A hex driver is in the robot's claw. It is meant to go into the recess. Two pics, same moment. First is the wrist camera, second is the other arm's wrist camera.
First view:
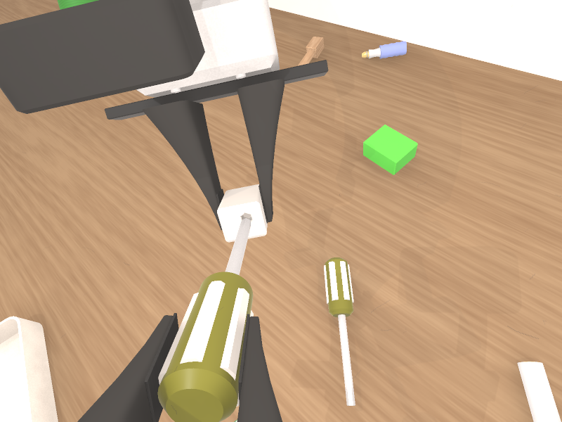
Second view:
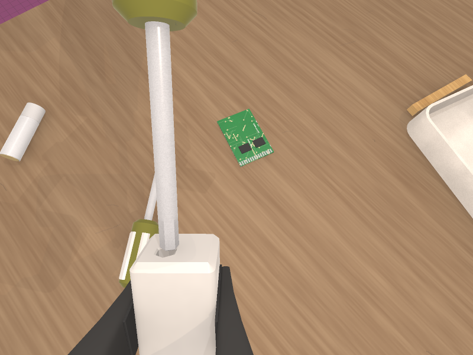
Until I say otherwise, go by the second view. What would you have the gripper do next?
Turn the hex driver 11° counterclockwise, as seen from its tail end. Move the hex driver 1.2 mm left and 2.0 mm closer to the camera. Then push it straight in.
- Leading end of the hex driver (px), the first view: (246, 222)
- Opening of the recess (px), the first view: (246, 218)
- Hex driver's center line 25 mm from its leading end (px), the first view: (240, 243)
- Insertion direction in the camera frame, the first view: [-0.01, -0.39, 0.92]
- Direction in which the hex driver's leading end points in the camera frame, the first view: [0.01, -0.38, 0.93]
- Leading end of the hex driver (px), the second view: (169, 246)
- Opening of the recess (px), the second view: (165, 251)
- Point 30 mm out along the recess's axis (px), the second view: (158, 153)
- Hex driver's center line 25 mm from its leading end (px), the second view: (165, 169)
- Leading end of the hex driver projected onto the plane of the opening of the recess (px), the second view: (169, 247)
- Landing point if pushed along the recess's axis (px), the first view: (246, 222)
